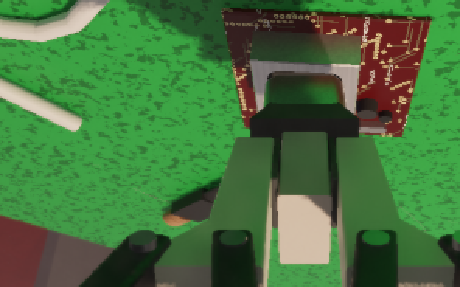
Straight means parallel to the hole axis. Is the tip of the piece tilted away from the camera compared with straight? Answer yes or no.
yes
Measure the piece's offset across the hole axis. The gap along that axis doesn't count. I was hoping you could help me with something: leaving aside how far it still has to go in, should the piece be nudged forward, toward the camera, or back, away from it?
back
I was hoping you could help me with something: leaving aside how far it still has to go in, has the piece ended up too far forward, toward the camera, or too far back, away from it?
forward
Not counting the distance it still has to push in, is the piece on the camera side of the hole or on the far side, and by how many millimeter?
On the camera side, 10.5 mm.
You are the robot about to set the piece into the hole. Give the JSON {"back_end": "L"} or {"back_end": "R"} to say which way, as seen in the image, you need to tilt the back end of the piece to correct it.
{"back_end": "L"}
